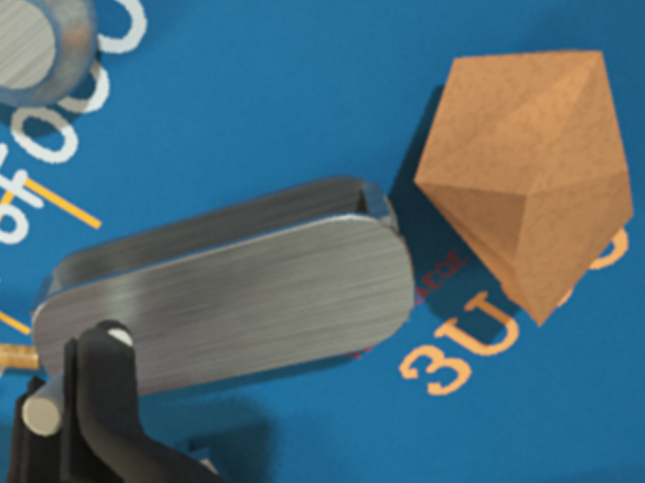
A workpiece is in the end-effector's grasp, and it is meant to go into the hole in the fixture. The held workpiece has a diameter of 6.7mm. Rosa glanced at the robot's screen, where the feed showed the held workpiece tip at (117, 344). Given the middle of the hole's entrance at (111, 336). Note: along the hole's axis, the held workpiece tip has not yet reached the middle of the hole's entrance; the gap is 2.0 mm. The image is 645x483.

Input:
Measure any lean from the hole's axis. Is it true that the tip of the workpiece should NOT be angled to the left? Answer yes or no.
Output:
no
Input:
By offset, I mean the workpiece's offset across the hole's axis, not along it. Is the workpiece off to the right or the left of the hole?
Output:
It's off to the right.
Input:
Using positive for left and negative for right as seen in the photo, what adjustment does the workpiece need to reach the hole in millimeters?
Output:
+1.6 mm
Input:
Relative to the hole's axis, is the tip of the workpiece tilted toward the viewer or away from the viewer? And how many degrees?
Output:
Away, 18°
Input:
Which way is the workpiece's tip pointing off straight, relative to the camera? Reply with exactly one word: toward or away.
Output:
away
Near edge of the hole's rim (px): (114, 321)
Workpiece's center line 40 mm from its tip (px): (58, 399)
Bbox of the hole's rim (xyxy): [94, 321, 128, 350]
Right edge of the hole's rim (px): (128, 339)
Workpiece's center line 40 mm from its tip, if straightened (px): (86, 474)
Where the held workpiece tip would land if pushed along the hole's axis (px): (118, 339)
